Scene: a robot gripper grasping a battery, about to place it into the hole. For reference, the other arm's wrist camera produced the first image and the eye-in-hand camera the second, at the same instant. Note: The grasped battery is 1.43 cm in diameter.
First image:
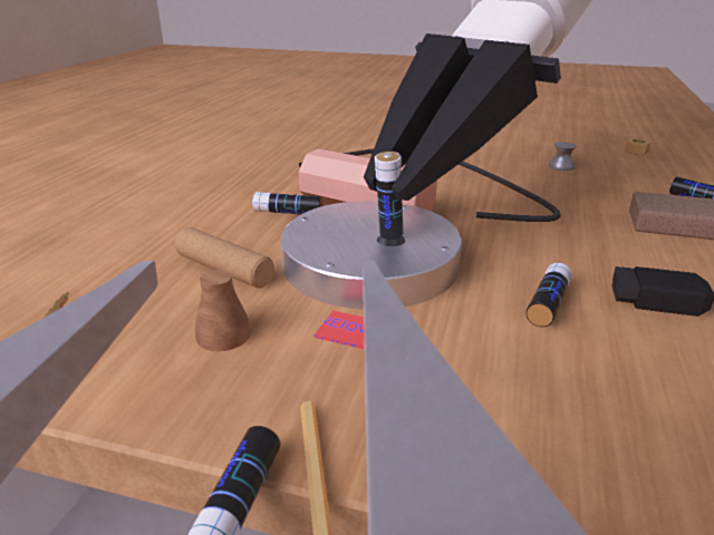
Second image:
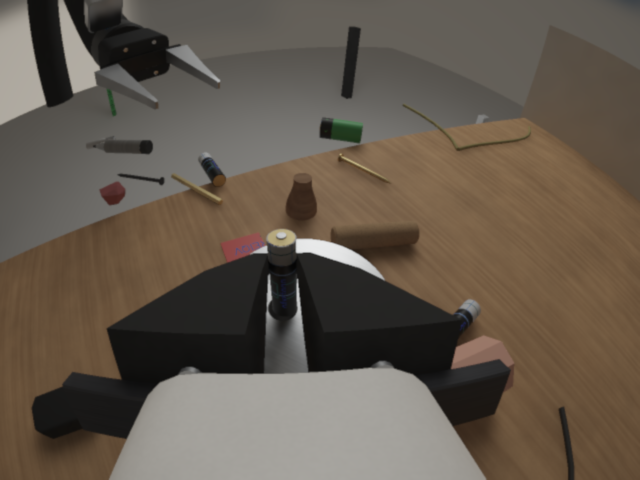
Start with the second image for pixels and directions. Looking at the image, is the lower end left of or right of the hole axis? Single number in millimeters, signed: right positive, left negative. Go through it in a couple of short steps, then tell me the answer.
Lower end at (284, 307), hole at (282, 308)
Gap along the axis ≈ 3.2 mm
Pushed straight in, it lands at (284, 310)
Its miss has a component of 2.1 px right
Scale that way ≈ 1.71 px/mm
Offset = 2.1 / 1.71 = 1.2 mm
Answer: +1.2

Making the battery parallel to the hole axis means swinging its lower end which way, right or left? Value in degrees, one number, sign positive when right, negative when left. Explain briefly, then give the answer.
Lower end at (284, 307)
50 mm back along its center line: (281, 237)
If it were straight, that would be at (283, 247)
The difference has a component of 2.3 px left
At about 2.17 px/mm, that's 2.3 / 2.17 = 1.1 mm
Its upper end leans asin(1.1 / 50) = 1° that way, so its lower end points right
Answer: -1

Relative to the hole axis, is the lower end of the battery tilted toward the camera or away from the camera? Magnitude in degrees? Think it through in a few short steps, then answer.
If it were straight, the battery would be seen about 33° from end-on
It's seen about 41° from end-on
Its upper end leans 41 - 33 = 8° away from the camera, so its lower end points toward the camera
Answer: Toward, 8°

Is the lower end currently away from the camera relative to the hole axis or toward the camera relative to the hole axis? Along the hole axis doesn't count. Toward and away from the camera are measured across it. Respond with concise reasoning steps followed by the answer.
The second image: lower end at (284, 307), hole at (282, 308)
The first image: lower end at (391, 233), hole at (391, 239)
Let g be the gap along the axis, d the offset away from the second image's camera, and s the offset to the right in the second image
s ≈ 1.2 mm
In the second image it looks 0.3 mm out along the axis: 0.54 g + 0.84 d - 0.01 s = 0.3
In the first image it looks 3.8 mm out along the axis: 0.9 g - 0.34 d + 0.27 s = 3.8
Solving: g = 3.2 mm, d = -1.7 mm
Answer: Toward
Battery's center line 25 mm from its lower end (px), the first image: (389, 196)
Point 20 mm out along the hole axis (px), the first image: (392, 208)
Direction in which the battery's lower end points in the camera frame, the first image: [0.08, 0.81, 0.58]
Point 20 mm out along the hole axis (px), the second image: (282, 287)
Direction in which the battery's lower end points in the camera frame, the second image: [-0.04, 0.80, 0.60]
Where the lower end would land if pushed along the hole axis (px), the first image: (391, 238)
